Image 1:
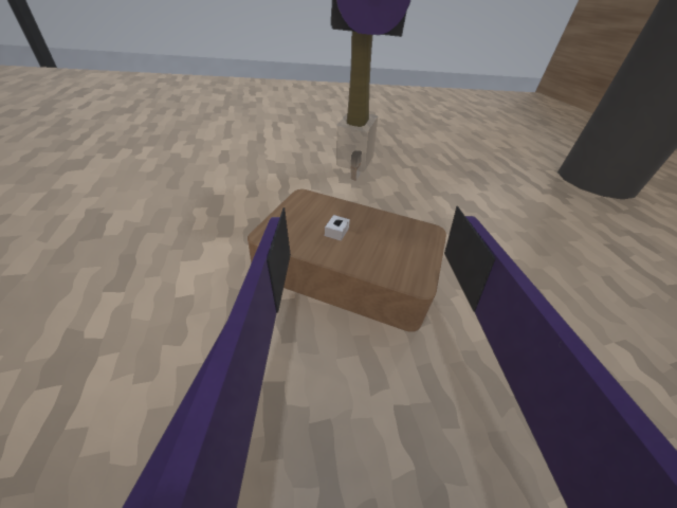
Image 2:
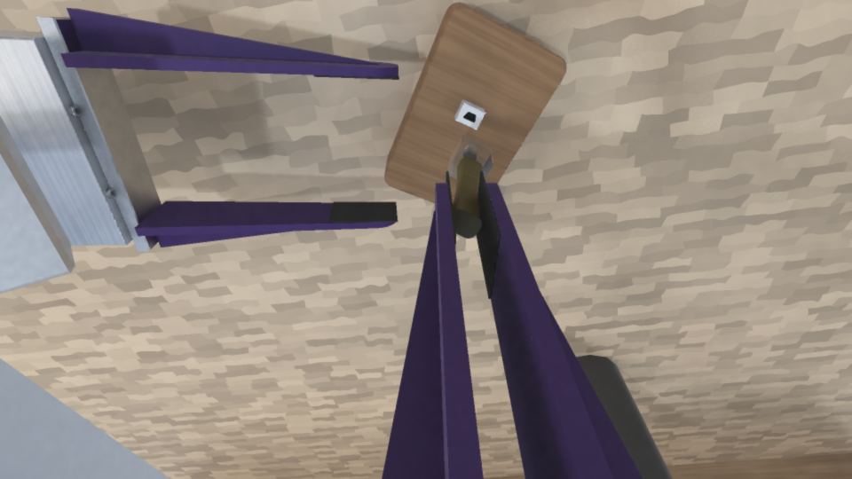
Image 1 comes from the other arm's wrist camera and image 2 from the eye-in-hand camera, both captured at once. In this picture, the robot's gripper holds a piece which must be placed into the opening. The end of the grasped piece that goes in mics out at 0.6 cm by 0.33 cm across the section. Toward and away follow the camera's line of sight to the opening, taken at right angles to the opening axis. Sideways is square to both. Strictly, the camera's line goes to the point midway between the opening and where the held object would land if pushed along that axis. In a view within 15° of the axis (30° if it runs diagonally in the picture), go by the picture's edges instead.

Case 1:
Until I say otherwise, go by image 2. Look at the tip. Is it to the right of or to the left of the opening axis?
Left
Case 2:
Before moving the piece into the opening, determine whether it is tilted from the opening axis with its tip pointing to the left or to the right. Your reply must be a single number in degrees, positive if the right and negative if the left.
6
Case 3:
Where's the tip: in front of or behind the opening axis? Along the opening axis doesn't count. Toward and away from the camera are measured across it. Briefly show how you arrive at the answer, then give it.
Image 2: tip at [471, 148], opening at [470, 116]
Image 1: tip at [354, 176], opening at [337, 222]
Let g be the gap along the axis, d the offset away from image 2's camera, and s the offset to the right in image 2
s ≈ -3.8 mm
In image 2 it looks 13.0 mm out along the axis: 0.33 g + 0.94 d + 0.03 s = 13.0
In image 1 it looks 21.7 mm out along the axis: 0.82 g + 0.26 d + 0.5 s = 21.7
Solving: g = 27.4 mm, d = 4.3 mm
Answer: Behind
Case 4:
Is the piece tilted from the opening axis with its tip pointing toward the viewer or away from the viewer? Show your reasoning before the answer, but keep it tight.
If it were straight, the piece would be seen about 24° from end-on
It's seen about 17° from end-on
Its back end leans 24 - 17 = 7° toward the viewer, so its tip points away from the viewer
Answer: Away
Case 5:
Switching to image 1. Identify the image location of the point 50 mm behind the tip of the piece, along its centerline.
[361, 48]
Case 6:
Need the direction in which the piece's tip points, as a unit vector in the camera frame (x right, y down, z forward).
[0.00, 0.63, 0.78]
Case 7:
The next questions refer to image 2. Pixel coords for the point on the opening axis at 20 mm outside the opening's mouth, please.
[475, 131]
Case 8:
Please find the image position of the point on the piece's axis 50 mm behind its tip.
[467, 193]
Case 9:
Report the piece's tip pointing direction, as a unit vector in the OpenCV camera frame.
[0.14, -0.52, 0.84]
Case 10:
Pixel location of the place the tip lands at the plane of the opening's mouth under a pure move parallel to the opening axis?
[465, 127]
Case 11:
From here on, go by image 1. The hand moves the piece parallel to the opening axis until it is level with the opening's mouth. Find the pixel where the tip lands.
[348, 225]
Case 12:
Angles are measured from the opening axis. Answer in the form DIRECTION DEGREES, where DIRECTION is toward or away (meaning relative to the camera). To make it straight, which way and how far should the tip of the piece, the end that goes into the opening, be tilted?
toward 9
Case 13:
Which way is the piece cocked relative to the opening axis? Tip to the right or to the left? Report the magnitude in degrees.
Right, 4°
